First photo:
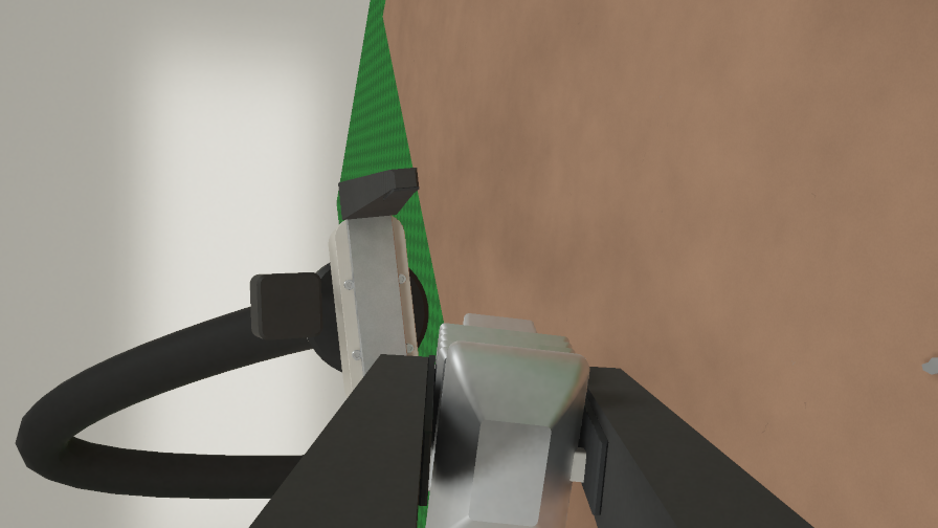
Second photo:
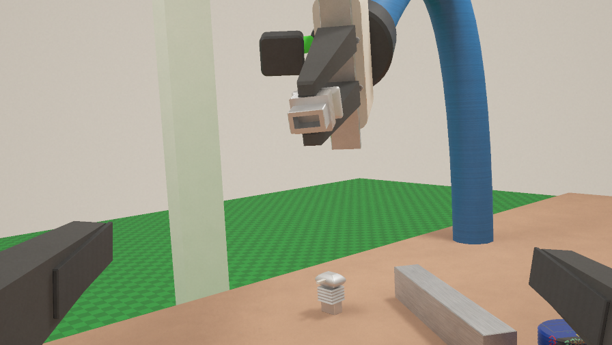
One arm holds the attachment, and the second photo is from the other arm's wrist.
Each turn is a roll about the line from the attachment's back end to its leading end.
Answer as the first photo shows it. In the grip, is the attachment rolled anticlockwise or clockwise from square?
Clockwise
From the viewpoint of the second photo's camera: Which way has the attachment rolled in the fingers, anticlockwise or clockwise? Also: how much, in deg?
3° anticlockwise
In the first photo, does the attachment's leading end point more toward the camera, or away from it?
Away
